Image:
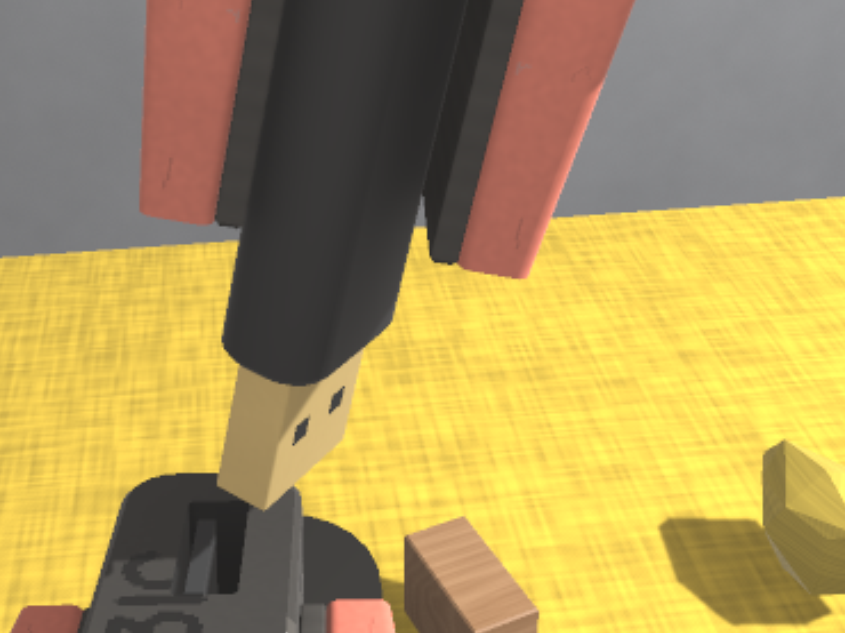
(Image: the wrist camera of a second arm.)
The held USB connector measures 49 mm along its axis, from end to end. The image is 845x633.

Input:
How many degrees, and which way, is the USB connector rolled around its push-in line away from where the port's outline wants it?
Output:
29.6° clockwise.
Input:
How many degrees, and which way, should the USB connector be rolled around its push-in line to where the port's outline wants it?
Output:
29.6° counterclockwise.
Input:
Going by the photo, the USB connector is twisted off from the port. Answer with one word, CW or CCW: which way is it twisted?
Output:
CW
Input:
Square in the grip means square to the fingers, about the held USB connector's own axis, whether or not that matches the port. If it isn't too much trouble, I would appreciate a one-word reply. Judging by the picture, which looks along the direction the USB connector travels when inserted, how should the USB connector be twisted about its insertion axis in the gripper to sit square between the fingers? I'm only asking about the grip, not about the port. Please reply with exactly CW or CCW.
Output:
CCW
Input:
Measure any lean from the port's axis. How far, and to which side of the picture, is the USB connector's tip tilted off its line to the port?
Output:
10.4° to the left
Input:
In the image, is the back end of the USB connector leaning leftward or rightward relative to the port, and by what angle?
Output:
Rightward, 10.4°
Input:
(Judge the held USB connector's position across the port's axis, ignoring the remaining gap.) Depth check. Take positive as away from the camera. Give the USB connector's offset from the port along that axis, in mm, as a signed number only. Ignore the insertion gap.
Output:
+3.6
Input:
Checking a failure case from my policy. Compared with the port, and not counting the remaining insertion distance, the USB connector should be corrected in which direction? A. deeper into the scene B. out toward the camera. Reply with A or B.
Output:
B
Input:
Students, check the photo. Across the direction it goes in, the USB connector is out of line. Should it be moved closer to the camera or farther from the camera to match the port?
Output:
Closer
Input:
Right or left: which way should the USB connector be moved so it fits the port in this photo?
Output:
left
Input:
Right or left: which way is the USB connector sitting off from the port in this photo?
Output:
right
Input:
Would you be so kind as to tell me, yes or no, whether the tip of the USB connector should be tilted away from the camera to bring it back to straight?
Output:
No
